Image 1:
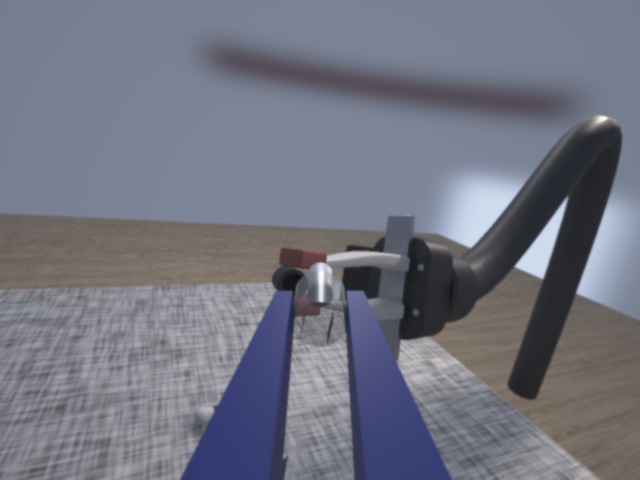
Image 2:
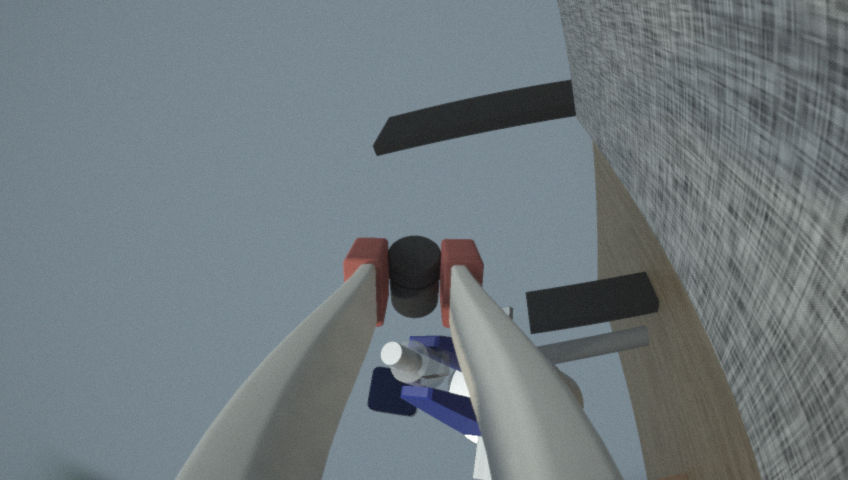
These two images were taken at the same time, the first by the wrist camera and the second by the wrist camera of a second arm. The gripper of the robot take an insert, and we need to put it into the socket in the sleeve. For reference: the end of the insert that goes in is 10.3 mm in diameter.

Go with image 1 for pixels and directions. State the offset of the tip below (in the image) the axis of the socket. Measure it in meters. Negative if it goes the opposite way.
-0.0090
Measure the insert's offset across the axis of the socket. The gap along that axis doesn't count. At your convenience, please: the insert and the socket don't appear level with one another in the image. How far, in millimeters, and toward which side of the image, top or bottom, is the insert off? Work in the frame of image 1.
Toward the top, 9.0 mm
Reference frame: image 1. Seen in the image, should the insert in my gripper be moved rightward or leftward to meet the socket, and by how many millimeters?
Leftward, 5.8 mm
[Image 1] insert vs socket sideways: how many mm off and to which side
5.8 mm, right
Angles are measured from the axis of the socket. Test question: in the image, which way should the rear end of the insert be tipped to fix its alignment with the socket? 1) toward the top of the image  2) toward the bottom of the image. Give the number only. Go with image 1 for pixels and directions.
1
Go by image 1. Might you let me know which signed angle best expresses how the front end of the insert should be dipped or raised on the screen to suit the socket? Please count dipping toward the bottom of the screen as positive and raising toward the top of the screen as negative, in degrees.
+25°
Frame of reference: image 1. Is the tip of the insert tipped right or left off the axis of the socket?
Right
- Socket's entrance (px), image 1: (293,284)
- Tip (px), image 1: (320,272)
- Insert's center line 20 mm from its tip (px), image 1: (319,298)
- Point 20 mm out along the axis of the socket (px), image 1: (301,289)
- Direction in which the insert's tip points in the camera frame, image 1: [0.01, -0.43, 0.90]
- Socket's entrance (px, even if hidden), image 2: (414,299)
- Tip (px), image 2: (391,353)
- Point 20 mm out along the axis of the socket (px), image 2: (414,328)
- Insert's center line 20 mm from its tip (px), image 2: (413,363)
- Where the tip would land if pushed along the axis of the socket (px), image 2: (386,309)
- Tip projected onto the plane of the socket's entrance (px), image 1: (303,267)
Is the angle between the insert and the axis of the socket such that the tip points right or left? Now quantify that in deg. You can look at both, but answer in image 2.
28° left
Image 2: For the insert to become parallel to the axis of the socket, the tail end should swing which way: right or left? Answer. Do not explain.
Left
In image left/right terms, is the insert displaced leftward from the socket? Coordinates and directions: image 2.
Yes
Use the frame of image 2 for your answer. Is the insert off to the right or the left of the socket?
It's off to the left.
